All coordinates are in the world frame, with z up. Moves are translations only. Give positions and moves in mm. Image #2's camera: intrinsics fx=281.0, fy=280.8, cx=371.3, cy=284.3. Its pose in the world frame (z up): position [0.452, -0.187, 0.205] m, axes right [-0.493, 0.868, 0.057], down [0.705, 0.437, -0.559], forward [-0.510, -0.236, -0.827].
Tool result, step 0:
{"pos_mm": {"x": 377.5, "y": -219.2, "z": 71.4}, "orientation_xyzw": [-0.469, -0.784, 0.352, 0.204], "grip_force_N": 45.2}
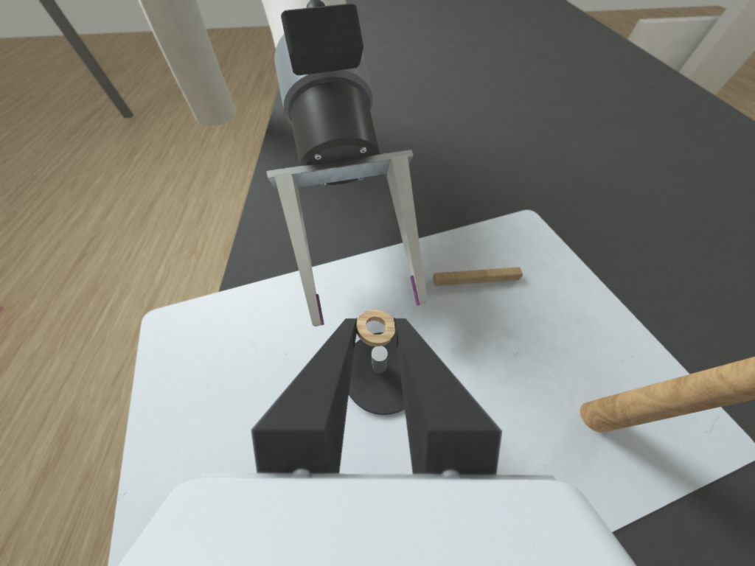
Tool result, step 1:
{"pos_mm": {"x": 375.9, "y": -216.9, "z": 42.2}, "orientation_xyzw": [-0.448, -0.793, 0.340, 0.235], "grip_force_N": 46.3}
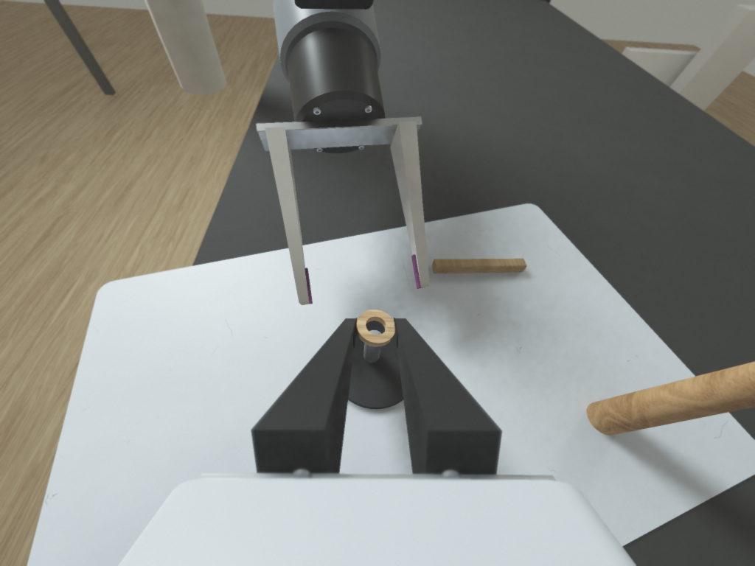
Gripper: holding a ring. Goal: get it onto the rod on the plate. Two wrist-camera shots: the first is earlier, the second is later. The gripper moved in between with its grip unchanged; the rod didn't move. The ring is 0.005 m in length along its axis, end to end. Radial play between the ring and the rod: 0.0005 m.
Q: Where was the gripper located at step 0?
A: {"x": 377.5, "y": -219.2, "z": 71.4}
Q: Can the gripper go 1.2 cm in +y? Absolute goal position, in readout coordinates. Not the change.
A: {"x": 375.9, "y": -204.9, "z": 42.2}
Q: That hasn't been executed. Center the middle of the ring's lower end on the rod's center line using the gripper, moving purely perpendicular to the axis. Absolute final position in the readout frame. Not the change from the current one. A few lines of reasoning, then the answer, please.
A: Now at {"x": 375.9, "y": -216.9, "z": 42.2}
Move by {"x": 0.9, "y": 0.8, "z": 0.0}
x: 375.9 + 0.9 = 376.8
y: -216.9 + 0.8 = -216.1
z: 42.2 + 0.0 = 42.2
Final answer: {"x": 376.8, "y": -216.1, "z": 42.2}
